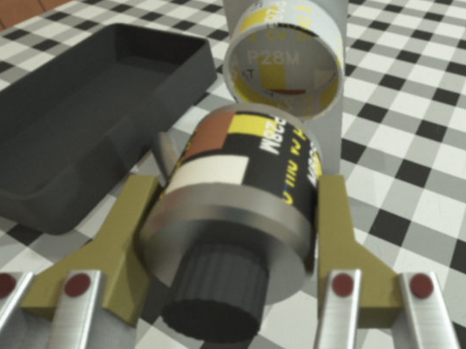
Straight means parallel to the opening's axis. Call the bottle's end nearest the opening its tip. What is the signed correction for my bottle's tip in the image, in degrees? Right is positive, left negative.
-2.5°
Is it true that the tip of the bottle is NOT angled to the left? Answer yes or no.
yes
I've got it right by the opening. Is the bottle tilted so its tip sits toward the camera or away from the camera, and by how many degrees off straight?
Tip away from the camera, 4.5°
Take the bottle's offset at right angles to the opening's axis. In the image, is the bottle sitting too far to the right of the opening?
No
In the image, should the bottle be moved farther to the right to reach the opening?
Yes
